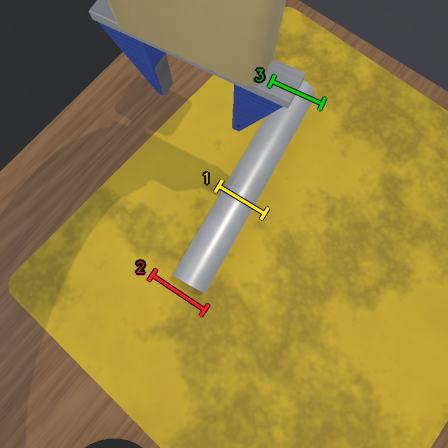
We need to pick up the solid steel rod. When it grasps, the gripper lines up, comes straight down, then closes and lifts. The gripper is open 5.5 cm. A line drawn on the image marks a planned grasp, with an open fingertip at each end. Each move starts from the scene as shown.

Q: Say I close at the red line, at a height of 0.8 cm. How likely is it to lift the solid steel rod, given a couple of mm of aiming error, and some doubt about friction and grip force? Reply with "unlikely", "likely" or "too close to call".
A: unlikely

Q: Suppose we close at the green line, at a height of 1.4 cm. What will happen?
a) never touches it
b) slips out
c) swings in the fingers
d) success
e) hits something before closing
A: c
